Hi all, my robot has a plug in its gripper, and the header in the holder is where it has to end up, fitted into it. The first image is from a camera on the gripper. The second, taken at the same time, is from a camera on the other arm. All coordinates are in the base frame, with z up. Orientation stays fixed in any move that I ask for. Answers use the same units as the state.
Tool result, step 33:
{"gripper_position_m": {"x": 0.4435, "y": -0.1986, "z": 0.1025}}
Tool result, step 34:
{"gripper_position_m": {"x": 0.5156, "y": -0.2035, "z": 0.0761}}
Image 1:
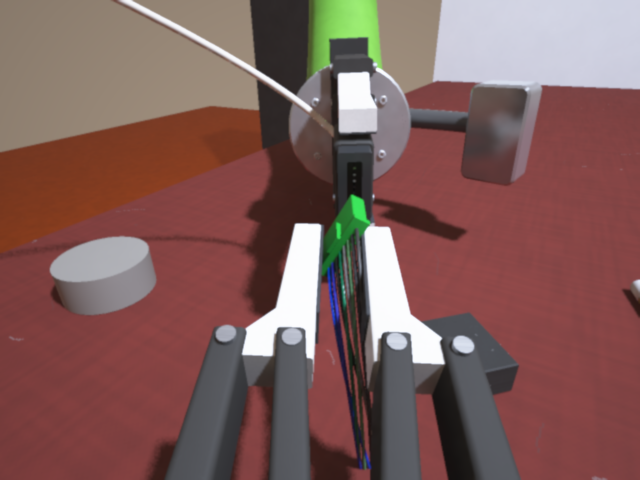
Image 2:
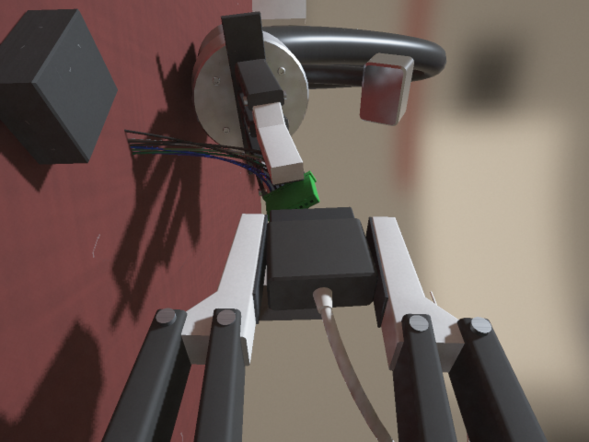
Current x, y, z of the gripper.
{"x": 0.5156, "y": -0.2035, "z": 0.0761}
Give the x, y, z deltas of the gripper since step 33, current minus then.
{"x": 0.0721, "y": -0.0049, "z": -0.0264}
